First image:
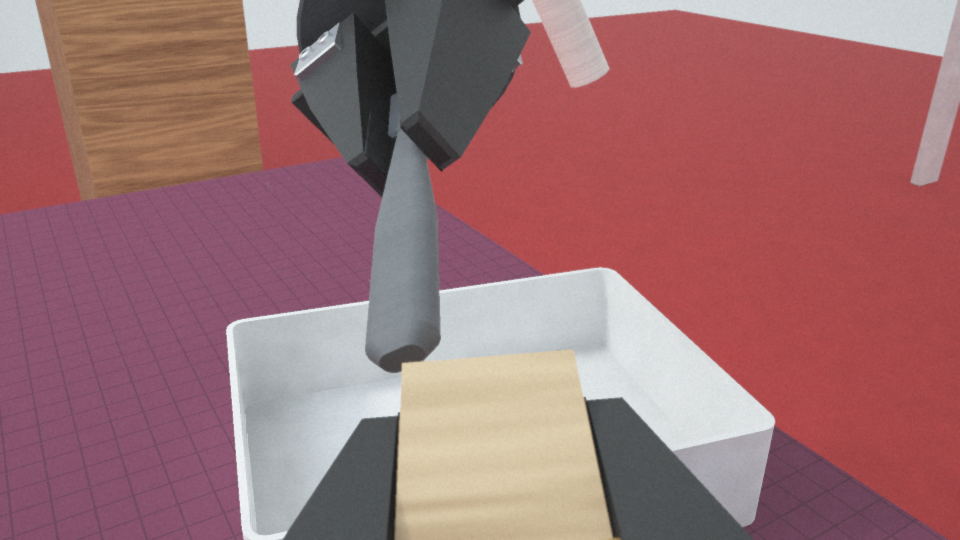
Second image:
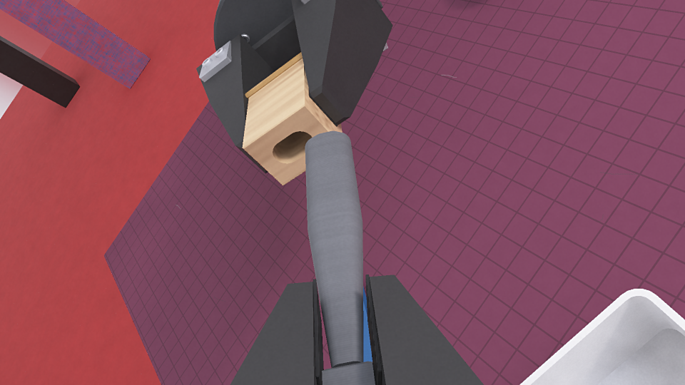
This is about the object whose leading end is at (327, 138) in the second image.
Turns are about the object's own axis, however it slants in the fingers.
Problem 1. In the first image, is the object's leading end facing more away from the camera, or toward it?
toward
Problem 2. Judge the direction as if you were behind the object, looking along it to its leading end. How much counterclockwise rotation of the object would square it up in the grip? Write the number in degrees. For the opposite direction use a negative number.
-9
